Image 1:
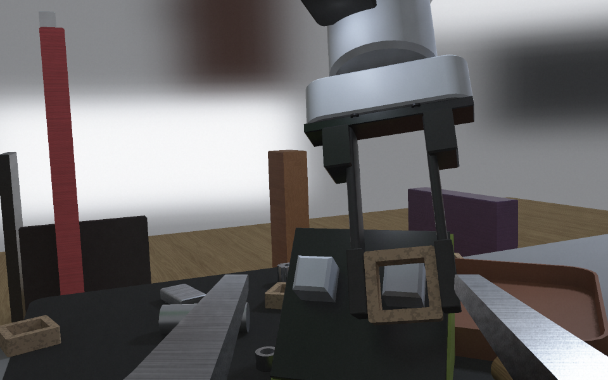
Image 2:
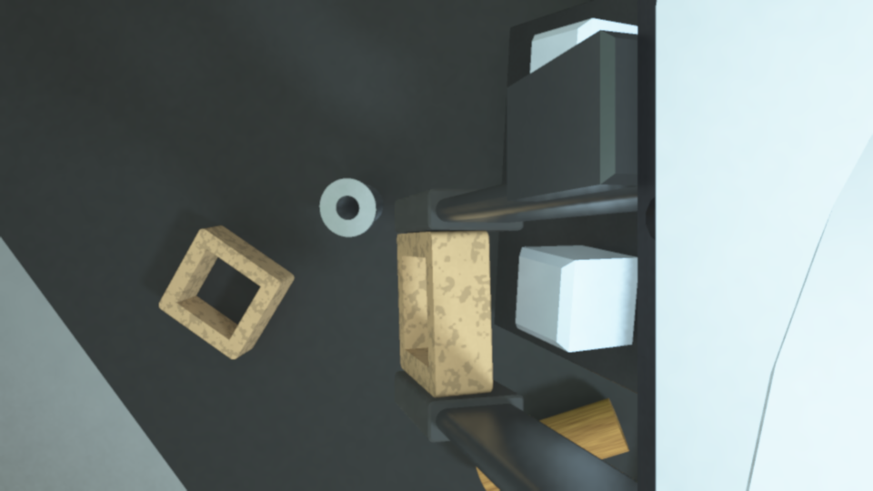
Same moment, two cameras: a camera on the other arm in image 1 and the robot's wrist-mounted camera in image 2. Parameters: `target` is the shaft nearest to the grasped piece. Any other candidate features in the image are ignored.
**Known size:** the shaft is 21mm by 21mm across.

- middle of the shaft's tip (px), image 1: (402, 276)
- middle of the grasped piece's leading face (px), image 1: (404, 287)
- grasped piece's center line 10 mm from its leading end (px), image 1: (402, 284)
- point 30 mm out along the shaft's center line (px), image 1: (395, 255)
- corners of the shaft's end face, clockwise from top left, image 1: (387, 261), (419, 262), (417, 292), (385, 290)
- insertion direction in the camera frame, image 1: [0.27, 0.49, 0.83]
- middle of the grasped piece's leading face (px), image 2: (465, 304)
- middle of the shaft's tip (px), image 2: (537, 297)
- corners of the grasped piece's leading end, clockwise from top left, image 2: (443, 233), (489, 230), (493, 393), (446, 362)
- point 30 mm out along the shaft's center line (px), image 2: (422, 305)
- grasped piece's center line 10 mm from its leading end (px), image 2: (426, 306)
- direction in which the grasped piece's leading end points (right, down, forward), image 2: [0.96, -0.03, 0.27]
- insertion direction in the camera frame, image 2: [0.90, -0.02, 0.44]
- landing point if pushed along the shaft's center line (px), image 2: (511, 300)
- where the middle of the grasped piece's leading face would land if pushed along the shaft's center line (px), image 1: (407, 296)

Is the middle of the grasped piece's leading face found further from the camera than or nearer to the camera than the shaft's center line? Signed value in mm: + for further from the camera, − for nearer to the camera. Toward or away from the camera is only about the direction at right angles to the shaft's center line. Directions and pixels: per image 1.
-11.2

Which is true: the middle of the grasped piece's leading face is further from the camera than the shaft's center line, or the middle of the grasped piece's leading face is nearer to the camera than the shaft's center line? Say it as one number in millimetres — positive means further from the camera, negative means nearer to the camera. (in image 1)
-11.2

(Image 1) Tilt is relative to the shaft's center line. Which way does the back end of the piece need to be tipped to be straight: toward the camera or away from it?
The back end needs to be tipped away from the camera.

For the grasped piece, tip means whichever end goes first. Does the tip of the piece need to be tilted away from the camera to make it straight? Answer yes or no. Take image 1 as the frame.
no

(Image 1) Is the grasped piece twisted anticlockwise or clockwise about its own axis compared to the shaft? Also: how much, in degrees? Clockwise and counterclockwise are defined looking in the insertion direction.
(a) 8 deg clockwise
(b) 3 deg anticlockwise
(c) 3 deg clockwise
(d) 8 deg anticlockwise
d

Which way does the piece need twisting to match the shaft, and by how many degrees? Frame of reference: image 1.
Clockwise, 8°

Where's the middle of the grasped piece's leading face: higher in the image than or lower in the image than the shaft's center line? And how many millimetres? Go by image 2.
0.4 mm lower

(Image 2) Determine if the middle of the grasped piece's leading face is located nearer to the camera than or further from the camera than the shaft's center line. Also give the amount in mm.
11.3 mm further

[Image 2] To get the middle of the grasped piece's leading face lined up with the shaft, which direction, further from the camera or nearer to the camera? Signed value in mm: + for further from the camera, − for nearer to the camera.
-11.3
